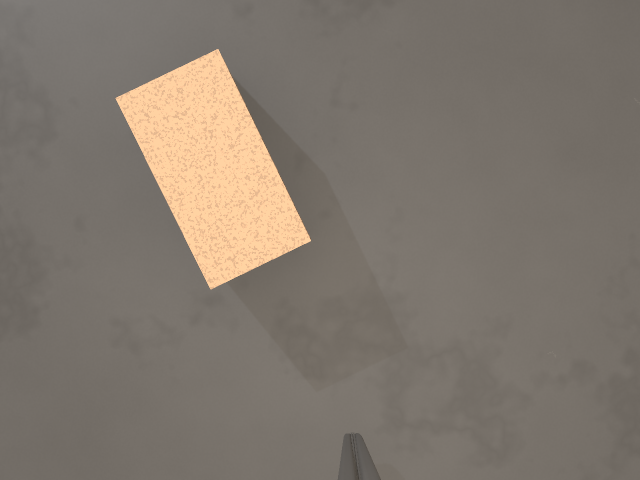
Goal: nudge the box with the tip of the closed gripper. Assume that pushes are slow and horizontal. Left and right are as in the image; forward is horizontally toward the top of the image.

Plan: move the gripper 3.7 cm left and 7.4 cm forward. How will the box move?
It slides along with almost no turn.

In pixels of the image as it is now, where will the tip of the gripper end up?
[251, 236]

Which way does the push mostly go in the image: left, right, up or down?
up

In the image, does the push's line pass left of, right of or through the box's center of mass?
Through it

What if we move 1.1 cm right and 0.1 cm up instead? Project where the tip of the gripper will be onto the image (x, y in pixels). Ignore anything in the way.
[382, 438]
